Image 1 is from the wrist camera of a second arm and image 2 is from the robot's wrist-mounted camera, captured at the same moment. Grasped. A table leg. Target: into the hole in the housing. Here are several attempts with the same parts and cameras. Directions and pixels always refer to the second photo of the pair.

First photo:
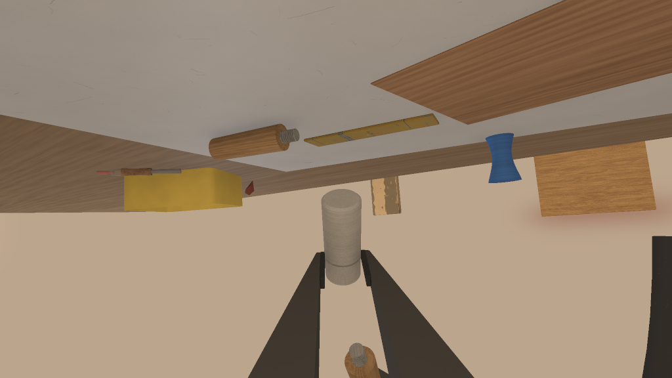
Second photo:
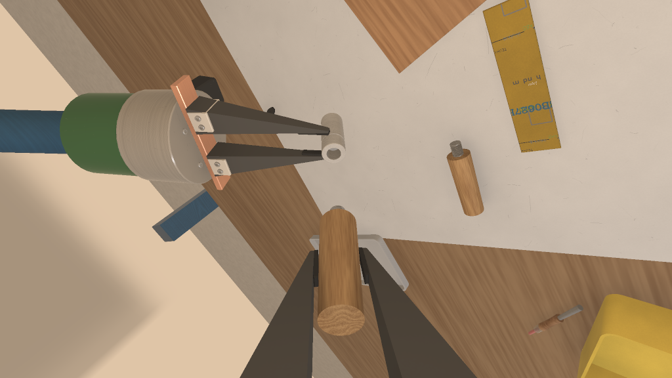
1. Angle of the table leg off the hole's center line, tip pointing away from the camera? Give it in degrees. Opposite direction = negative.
11
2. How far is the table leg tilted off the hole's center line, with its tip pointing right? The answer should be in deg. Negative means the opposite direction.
1
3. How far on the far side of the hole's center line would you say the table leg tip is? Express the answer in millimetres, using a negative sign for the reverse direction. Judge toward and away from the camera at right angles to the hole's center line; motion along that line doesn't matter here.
-7.3
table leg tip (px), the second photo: (337, 211)
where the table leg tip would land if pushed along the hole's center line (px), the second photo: (333, 145)
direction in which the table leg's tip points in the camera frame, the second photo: [-0.01, -0.51, 0.86]

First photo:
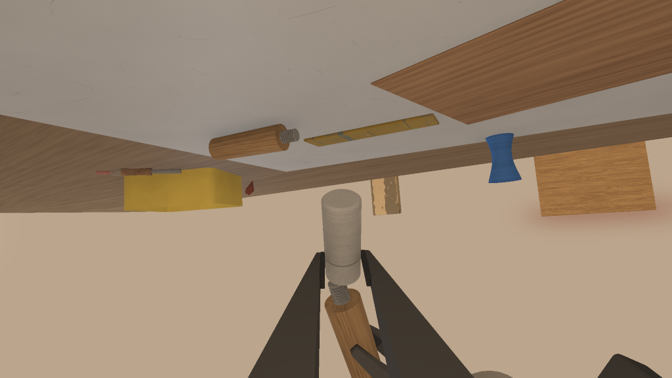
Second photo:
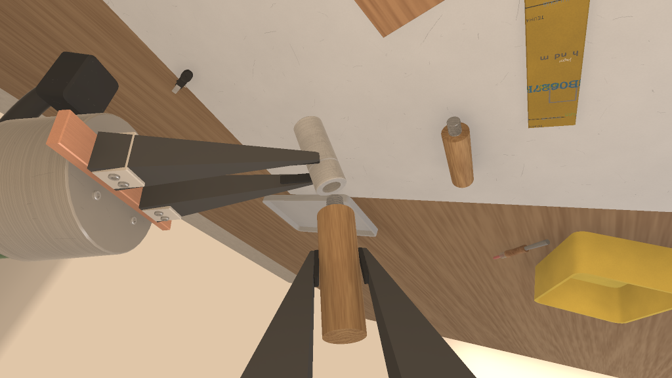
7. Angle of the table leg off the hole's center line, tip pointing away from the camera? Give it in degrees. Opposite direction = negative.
17
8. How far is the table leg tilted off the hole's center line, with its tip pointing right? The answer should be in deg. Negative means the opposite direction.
13
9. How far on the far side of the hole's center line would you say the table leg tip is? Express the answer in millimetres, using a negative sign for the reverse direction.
3.9
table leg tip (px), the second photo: (334, 199)
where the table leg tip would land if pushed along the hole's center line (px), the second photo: (331, 190)
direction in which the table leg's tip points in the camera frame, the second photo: [-0.06, -0.74, 0.67]
